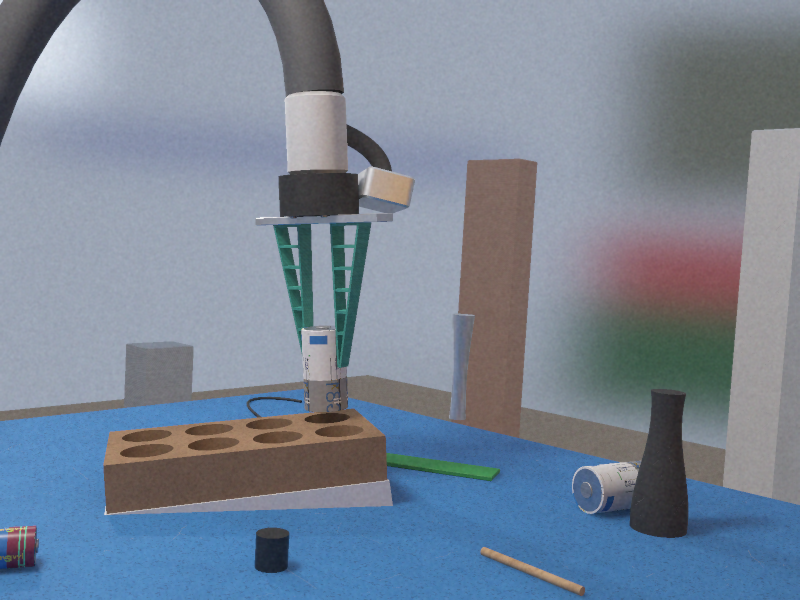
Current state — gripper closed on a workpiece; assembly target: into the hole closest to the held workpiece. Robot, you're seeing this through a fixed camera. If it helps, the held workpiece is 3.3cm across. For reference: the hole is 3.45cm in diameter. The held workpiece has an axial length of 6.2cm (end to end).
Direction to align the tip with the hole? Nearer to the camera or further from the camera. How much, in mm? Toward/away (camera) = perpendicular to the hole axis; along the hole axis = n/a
Unclear from this view: probably between 6 mm nearer and 8 mm further. A closer look or another angle would help.

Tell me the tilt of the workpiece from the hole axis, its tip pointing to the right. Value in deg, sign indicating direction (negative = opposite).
0
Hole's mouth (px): (327, 418)
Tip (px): (326, 407)
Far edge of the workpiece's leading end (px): (326, 403)
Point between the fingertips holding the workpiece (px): (325, 364)
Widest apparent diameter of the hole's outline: 46 px
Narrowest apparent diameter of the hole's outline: 10 px
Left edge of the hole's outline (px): (304, 419)
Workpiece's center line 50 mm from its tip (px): (323, 342)
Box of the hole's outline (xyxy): [304, 413, 349, 423]
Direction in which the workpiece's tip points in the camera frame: [0.03, 1.00, 0.09]
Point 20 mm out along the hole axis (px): (326, 392)
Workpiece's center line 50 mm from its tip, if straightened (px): (323, 342)
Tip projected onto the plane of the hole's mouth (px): (326, 418)
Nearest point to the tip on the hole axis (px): (326, 407)
